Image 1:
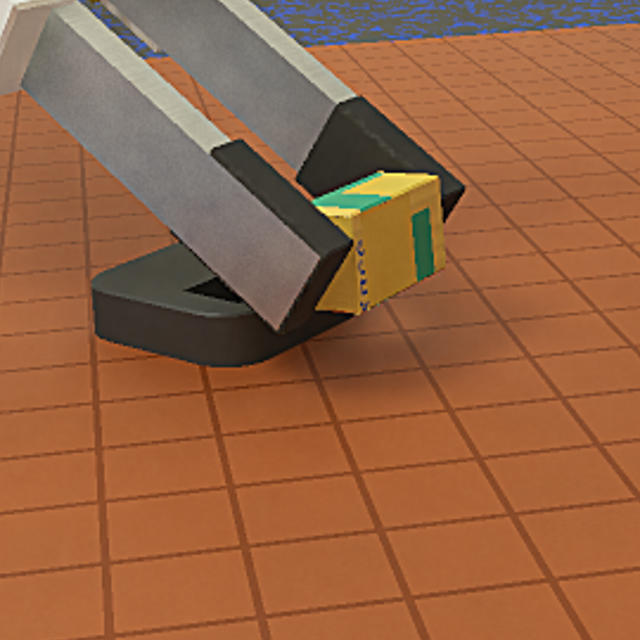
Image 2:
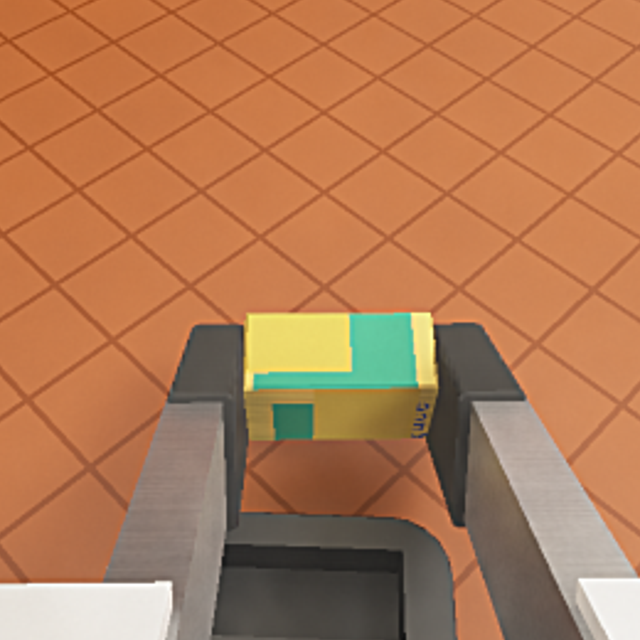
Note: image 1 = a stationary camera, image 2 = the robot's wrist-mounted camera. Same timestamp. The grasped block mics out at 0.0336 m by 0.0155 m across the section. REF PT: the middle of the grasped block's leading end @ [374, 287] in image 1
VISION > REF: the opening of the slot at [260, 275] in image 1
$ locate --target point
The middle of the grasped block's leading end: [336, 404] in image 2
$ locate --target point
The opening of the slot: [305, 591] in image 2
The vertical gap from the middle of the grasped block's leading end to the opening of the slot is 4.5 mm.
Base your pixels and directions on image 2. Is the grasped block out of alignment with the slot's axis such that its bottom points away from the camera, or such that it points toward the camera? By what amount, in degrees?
Away, 4°
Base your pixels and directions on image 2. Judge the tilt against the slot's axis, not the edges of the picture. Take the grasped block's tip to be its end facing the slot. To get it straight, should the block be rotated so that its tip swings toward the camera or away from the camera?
Toward the camera
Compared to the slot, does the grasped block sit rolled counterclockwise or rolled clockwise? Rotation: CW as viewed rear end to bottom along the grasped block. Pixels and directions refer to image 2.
Counterclockwise
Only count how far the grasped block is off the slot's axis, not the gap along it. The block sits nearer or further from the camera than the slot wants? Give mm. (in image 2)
Further, 35.7 mm.
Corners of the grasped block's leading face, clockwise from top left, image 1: [302, 307], [387, 264], [442, 269], [360, 314]
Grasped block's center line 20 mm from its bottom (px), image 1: [365, 196]
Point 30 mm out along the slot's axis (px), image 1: [252, 147]
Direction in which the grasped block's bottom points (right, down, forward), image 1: [0.09, 0.96, 0.25]
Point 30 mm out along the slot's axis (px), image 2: [306, 518]
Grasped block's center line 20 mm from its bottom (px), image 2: [339, 351]
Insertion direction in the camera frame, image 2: [-0.01, 0.61, 0.79]
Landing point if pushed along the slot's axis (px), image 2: [335, 416]
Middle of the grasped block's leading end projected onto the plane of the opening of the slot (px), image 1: [375, 307]
